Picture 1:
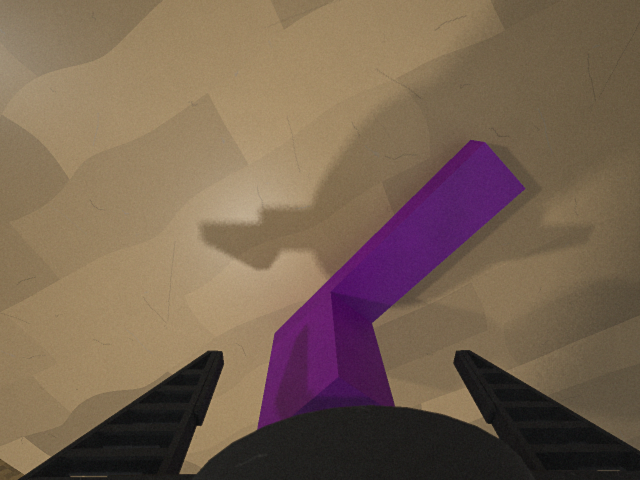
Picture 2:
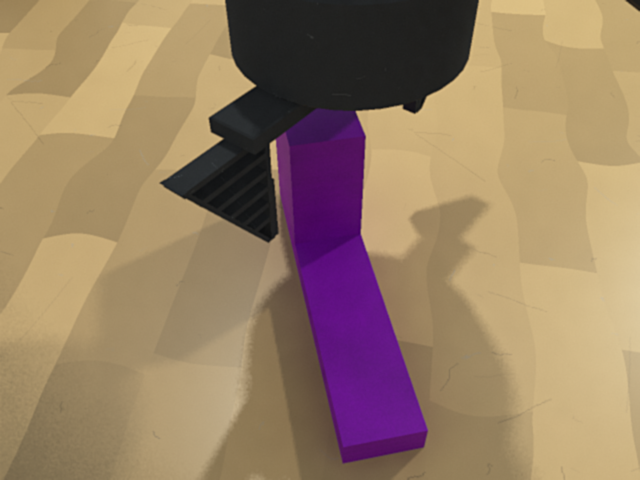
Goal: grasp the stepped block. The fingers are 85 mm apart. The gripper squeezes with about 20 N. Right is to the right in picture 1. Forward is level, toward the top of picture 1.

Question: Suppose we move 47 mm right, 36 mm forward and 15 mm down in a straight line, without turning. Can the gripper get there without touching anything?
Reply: Yes.
